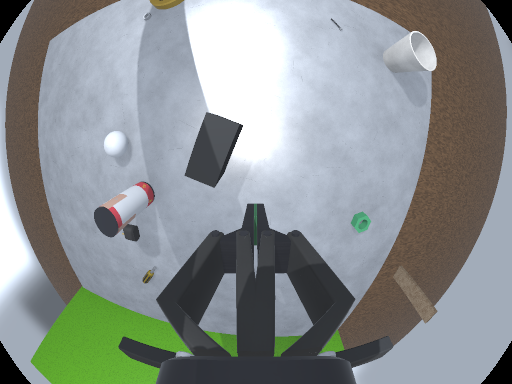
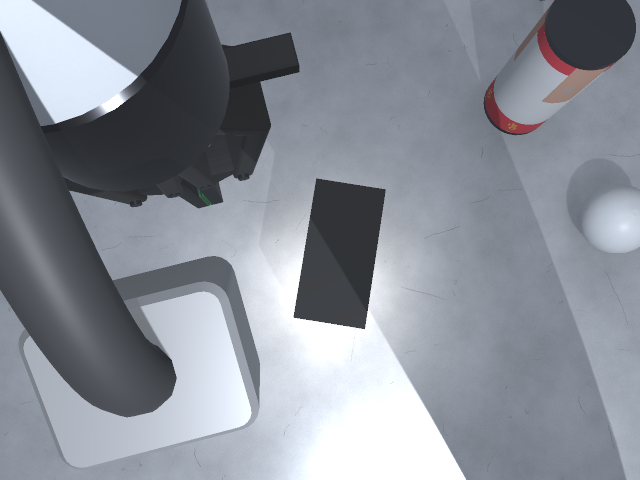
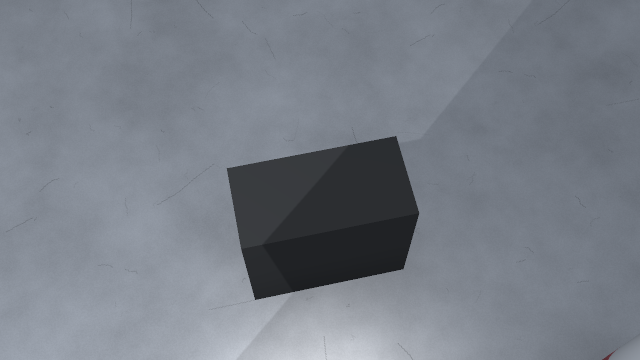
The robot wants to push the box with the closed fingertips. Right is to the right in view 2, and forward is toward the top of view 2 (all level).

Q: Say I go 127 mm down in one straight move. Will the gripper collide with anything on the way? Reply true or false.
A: false
